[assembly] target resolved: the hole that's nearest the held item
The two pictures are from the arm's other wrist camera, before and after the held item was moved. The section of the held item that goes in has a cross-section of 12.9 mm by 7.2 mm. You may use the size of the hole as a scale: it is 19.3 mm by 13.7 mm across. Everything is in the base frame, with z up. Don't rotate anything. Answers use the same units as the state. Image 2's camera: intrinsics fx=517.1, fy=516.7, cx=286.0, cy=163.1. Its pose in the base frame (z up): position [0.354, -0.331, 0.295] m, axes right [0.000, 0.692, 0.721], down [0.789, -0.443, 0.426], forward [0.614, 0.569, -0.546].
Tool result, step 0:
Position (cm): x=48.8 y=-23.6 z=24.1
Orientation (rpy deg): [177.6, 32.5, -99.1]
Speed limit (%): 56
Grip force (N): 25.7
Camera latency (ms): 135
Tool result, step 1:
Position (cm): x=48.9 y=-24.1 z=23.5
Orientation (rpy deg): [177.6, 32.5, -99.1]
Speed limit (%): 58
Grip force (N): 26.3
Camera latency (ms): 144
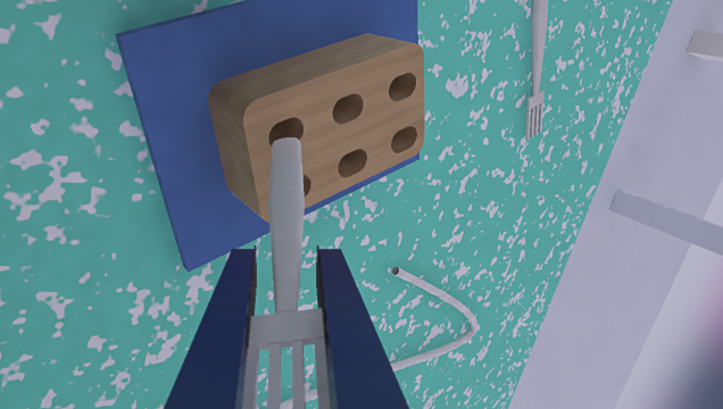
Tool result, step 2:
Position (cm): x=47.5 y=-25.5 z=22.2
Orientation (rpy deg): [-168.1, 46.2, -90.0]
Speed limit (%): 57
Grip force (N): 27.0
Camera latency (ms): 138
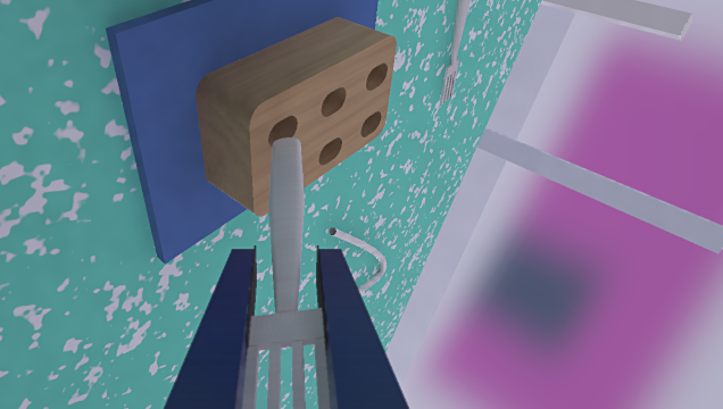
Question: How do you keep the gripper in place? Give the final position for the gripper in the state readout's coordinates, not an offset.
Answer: x=47.5 y=-25.5 z=22.2
